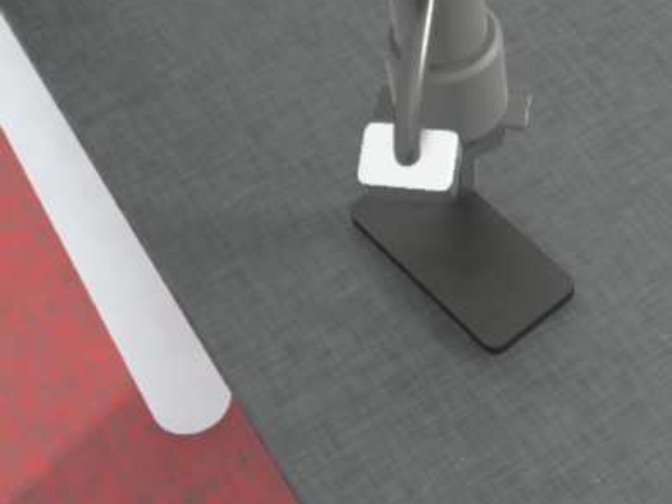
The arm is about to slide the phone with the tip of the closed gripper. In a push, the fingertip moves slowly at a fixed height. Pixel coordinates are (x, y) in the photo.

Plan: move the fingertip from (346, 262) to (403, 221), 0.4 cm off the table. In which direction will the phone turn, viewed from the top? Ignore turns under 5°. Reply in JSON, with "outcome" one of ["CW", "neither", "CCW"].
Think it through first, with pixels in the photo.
In the photo, it goes mostly right.
The center of mass is at (460, 250).
The push's line passes above the center of mass.
Pushing right, above the center of mass, turns it clockwise.
Answer: {"outcome": "CW"}
